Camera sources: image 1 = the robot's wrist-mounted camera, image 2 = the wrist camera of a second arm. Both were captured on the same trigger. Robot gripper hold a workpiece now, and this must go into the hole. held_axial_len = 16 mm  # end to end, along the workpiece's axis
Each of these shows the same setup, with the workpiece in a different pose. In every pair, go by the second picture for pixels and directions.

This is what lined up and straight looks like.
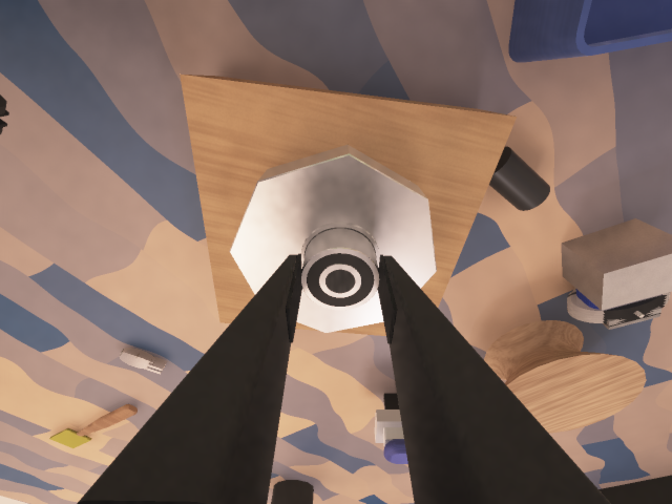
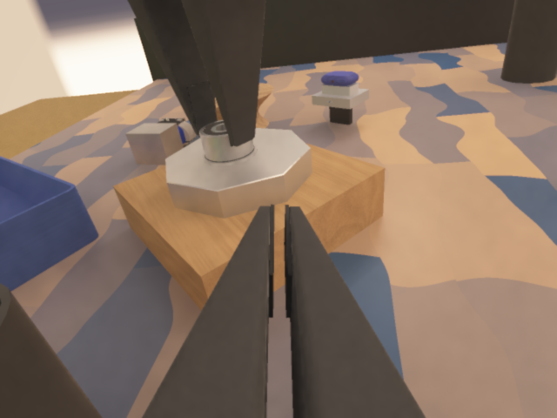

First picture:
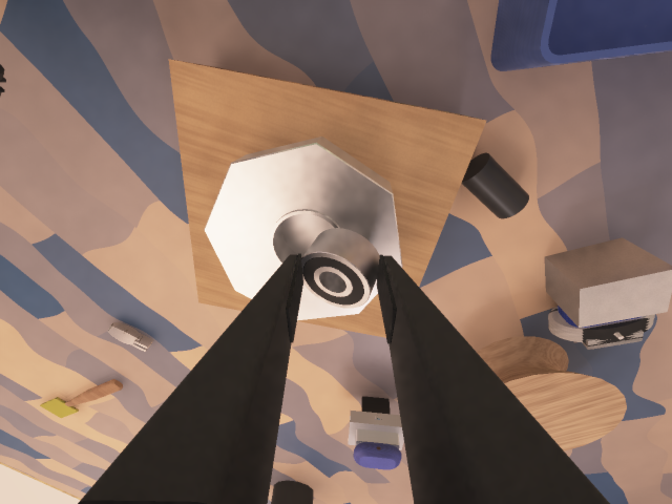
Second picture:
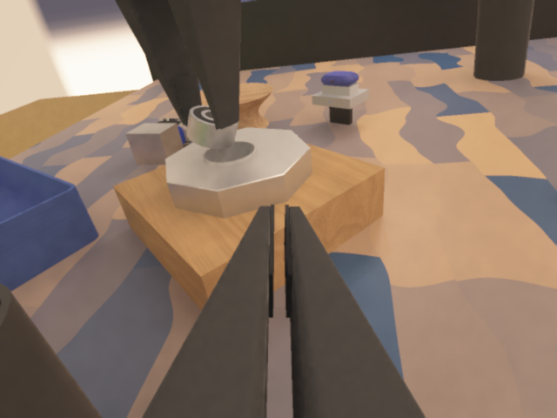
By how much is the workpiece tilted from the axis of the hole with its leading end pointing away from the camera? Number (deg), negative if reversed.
8
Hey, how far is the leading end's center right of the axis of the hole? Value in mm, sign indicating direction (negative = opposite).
-10
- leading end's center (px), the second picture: [211, 137]
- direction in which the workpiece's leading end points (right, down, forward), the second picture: [-0.24, 0.80, 0.55]

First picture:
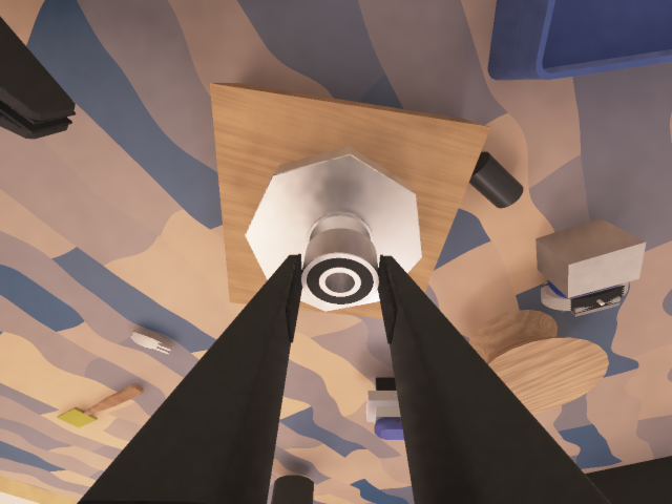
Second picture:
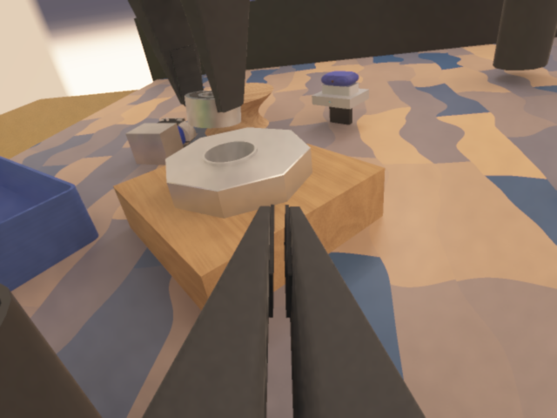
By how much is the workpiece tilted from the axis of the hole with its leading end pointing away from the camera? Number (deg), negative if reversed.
-3
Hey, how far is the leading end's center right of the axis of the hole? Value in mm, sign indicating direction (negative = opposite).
-5
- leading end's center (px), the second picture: [214, 121]
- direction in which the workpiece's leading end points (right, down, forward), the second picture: [0.00, 0.89, 0.45]
